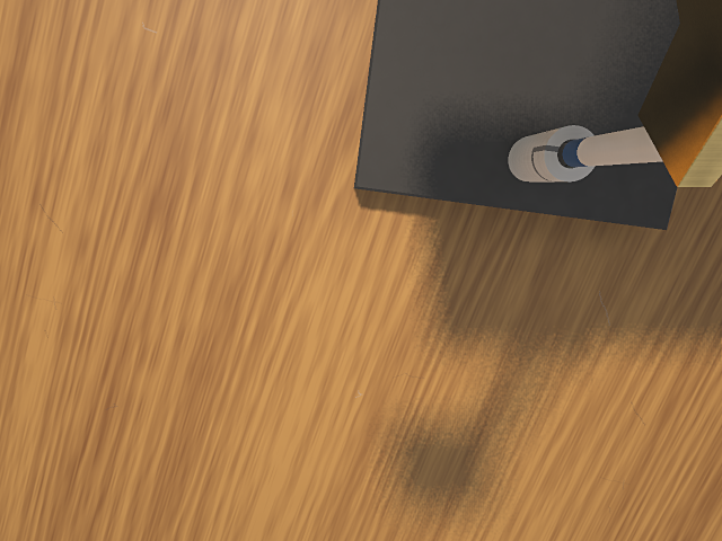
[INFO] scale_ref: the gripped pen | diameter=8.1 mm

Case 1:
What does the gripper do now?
It's lined up and straight, so slide it straight in.
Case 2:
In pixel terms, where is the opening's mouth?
[571, 153]
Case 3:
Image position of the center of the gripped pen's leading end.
[574, 153]
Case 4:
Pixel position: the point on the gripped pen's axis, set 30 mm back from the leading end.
[632, 146]
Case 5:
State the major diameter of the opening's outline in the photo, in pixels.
30 px
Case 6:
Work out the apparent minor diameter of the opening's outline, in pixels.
27 px
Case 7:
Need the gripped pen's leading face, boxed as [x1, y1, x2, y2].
[564, 143, 584, 163]
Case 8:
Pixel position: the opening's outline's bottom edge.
[572, 168]
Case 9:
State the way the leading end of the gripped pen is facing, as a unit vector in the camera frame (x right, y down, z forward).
[-0.02, -0.19, 0.98]
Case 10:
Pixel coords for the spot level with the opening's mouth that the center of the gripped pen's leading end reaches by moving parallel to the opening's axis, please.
[572, 153]
